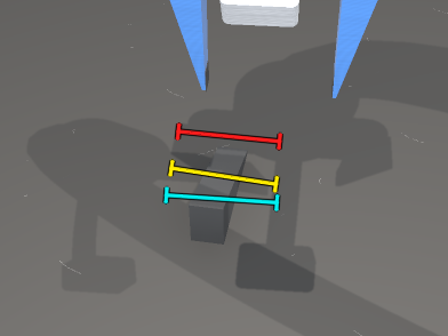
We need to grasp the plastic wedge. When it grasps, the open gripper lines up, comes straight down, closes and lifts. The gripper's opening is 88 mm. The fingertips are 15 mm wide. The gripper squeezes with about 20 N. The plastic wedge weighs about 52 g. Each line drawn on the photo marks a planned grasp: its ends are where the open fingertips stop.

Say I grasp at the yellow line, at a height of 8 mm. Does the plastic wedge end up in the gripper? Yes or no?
Yes
